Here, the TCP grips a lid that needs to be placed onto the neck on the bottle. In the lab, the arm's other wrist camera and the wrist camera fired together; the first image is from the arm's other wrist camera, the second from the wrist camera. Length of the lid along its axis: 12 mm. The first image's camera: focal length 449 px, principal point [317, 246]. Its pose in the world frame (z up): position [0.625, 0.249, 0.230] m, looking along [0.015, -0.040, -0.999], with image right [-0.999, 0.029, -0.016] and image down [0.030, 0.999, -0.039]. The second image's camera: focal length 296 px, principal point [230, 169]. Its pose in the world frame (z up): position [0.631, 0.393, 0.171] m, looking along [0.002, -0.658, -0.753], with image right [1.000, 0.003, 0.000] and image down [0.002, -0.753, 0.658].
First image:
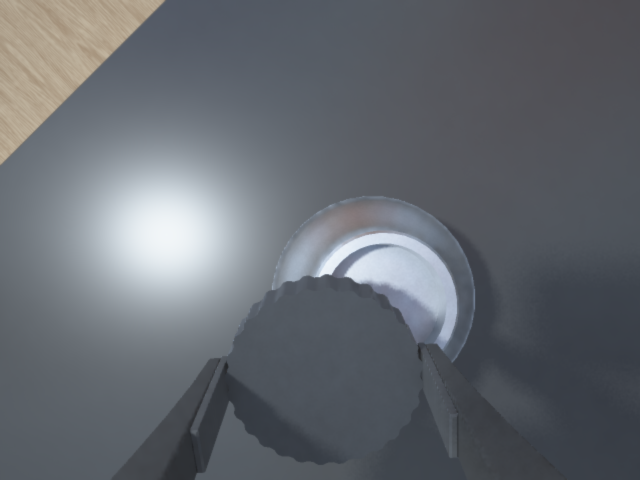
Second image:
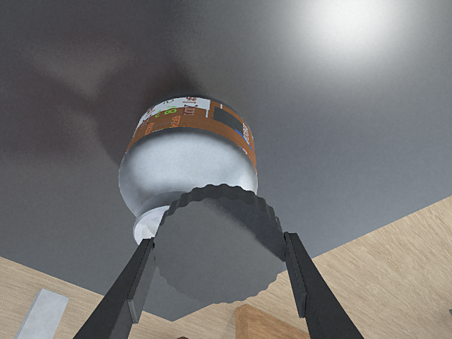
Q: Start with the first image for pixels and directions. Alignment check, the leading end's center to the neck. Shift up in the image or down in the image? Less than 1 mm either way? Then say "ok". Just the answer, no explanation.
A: Up
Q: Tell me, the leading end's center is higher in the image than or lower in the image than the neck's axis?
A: Lower
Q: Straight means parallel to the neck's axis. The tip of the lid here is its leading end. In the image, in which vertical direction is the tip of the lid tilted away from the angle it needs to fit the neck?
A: Up
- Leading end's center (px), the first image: [323, 360]
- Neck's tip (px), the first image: [384, 304]
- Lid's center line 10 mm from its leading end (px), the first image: [324, 378]
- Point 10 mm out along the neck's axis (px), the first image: [389, 307]
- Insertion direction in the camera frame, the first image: [0.02, 0.04, 1.00]
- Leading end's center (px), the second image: [220, 238]
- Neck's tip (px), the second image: [181, 239]
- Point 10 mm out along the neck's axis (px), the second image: [179, 255]
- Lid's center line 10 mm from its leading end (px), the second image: [219, 252]
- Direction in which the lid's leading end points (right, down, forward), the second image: [0.00, -0.41, 0.91]
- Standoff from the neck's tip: 10.9 mm
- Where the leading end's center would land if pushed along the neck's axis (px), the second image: [221, 219]
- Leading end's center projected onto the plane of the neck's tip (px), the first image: [323, 353]
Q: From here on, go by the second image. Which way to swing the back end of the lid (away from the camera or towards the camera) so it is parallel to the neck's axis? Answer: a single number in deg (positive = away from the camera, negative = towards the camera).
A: 17
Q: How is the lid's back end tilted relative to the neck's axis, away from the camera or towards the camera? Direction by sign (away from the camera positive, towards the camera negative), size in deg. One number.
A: -17
